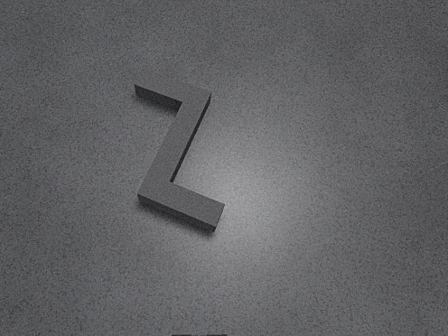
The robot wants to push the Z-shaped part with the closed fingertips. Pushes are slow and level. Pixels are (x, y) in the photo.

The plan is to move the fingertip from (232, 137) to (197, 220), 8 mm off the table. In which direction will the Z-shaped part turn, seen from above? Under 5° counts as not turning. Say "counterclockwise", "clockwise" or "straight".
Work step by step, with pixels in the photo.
In the photo, it goes mostly down.
The center of mass is at (176, 144).
The push's line passes right of the center of mass.
Pushing down, right of the center of mass, turns it clockwise.
Answer: clockwise
